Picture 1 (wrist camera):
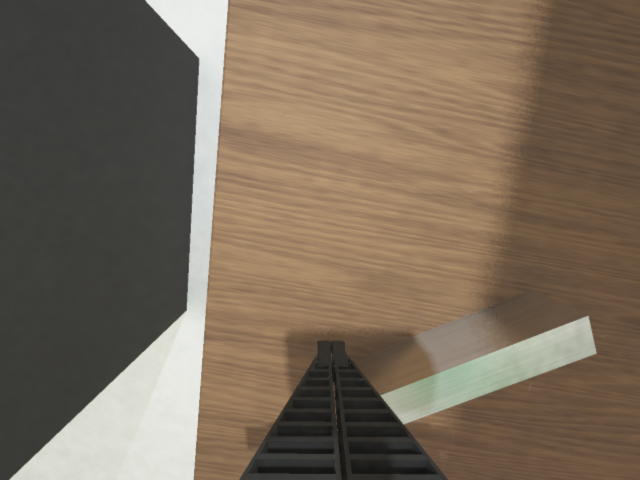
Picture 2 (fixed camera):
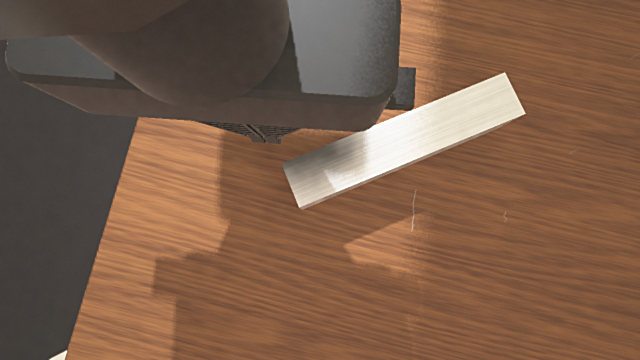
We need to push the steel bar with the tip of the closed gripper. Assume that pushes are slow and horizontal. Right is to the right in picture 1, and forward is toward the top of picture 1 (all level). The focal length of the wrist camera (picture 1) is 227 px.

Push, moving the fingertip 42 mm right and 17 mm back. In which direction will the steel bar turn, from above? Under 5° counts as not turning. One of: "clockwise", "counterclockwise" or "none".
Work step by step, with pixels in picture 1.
The push goes from [330, 348] to [393, 369].
In picture 1, it goes mostly right.
The center of mass is at [455, 359]. Projected to the push's height, it's at [450, 353].
The push's line passes below the center of mass.
Pushing right, below the center of mass, turns it counterclockwise.
Answer: counterclockwise
